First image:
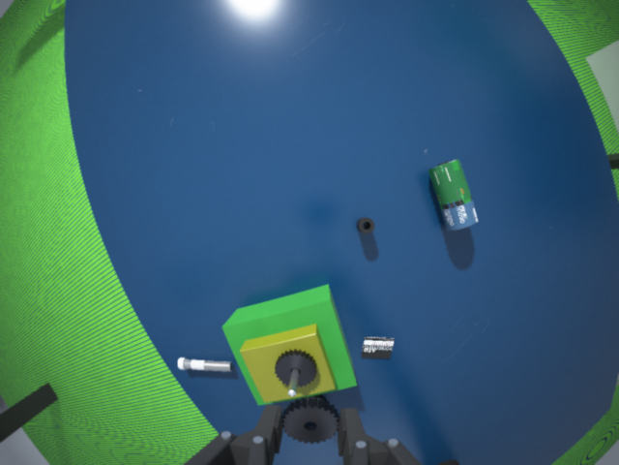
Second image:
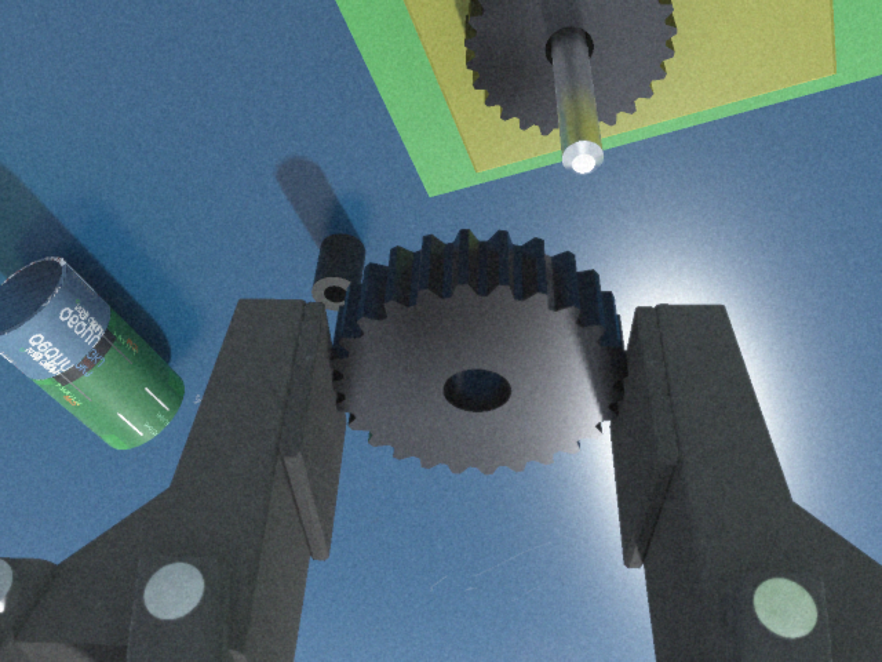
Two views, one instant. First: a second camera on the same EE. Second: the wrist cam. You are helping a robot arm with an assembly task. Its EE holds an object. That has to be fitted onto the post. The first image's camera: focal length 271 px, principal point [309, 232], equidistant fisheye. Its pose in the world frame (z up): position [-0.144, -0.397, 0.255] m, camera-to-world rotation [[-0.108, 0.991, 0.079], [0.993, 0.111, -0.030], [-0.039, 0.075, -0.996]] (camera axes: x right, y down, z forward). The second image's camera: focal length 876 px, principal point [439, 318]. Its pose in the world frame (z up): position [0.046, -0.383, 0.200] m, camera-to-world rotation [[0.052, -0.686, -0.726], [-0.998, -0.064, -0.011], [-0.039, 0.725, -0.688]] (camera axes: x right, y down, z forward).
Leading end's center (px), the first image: [311, 417]
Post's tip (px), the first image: [291, 394]
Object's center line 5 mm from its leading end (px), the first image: [310, 422]
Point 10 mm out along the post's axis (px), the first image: [290, 403]
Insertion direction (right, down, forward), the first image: [0.04, -0.08, 1.00]
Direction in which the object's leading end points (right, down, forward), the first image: [0.04, -0.08, 1.00]
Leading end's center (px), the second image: [477, 336]
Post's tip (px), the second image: [583, 163]
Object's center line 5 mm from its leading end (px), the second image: [477, 369]
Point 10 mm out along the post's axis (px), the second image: [589, 212]
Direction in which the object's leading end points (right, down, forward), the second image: [0.04, -0.73, 0.69]
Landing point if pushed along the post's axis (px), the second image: [479, 190]
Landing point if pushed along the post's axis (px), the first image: [312, 390]
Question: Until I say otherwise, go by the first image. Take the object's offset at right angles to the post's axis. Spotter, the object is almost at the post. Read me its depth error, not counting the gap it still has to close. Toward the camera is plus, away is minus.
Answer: +5.3 mm
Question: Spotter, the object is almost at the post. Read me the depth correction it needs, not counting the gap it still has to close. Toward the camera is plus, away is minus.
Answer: -5.3 mm
